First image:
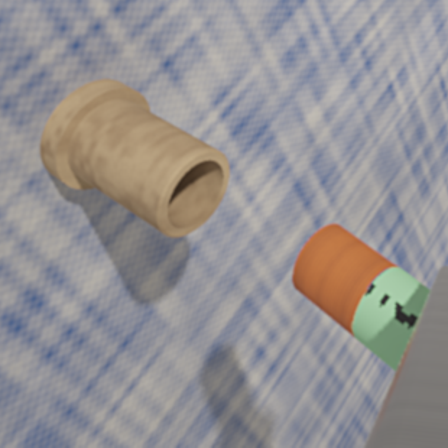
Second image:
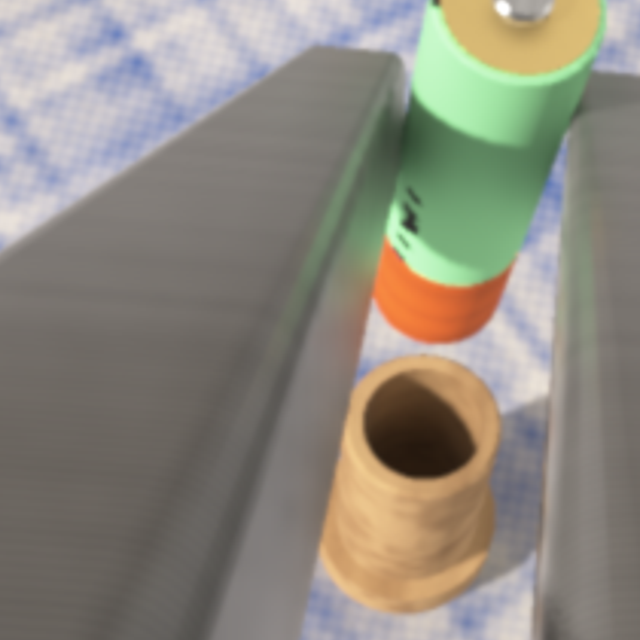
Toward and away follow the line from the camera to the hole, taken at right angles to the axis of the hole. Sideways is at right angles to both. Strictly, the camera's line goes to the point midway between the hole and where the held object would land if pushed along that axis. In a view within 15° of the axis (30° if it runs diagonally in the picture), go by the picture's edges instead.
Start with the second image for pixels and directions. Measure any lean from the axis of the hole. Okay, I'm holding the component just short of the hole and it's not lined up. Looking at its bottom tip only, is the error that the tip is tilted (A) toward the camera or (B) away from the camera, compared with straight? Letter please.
B
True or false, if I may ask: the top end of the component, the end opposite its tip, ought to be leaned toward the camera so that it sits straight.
False
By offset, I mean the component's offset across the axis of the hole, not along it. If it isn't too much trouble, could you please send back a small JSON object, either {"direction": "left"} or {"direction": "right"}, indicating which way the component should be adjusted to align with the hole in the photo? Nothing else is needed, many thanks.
{"direction": "right"}
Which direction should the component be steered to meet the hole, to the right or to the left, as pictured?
It should be steered to the right.
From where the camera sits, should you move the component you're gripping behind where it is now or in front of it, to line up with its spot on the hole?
In front
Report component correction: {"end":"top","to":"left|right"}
{"end":"top","to":"left"}
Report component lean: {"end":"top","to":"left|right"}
{"end":"top","to":"right"}
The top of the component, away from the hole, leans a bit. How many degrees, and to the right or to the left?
3° to the right
